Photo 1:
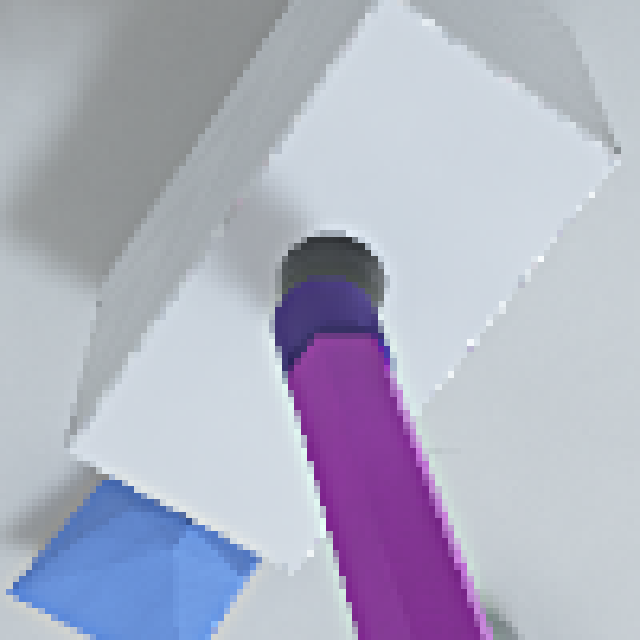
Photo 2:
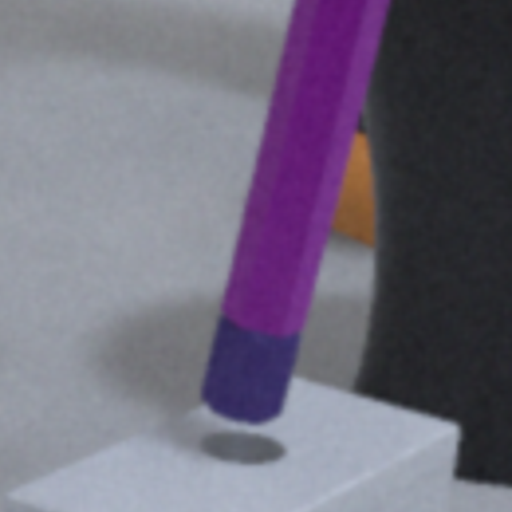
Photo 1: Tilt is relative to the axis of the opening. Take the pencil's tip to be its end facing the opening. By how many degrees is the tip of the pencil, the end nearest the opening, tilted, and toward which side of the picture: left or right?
8° to the left
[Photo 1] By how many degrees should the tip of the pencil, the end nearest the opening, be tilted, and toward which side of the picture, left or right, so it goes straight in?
8° to the right
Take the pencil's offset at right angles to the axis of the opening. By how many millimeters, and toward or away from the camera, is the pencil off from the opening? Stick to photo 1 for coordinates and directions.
1.4 mm away from the camera.
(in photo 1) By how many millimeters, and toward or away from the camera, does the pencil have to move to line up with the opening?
1.4 mm toward the camera.
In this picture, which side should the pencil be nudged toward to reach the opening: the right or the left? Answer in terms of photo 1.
It should be nudged toward the right.
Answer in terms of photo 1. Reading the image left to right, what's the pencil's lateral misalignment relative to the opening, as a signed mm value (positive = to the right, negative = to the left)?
-0.9 mm
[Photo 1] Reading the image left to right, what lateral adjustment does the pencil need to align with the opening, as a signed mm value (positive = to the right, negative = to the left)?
+0.9 mm
